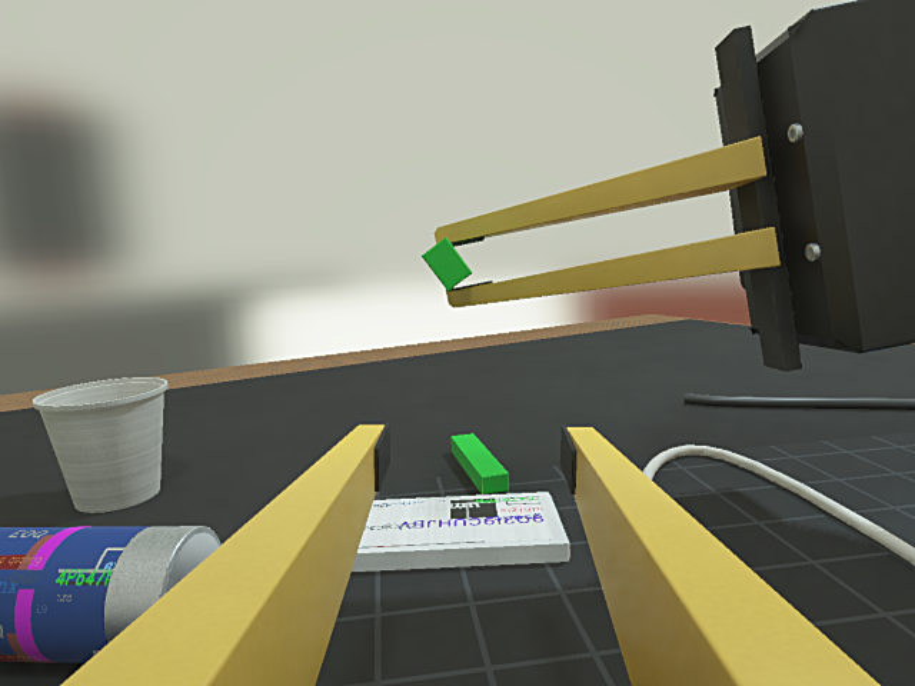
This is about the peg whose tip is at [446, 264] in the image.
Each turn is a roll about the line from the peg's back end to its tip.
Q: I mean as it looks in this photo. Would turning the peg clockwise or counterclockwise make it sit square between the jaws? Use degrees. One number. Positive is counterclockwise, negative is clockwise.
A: -25

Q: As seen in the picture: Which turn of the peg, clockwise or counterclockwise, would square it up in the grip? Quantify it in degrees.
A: clockwise, 25 deg

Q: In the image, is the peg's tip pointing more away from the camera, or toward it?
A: toward

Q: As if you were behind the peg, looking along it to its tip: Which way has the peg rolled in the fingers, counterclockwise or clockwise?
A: clockwise
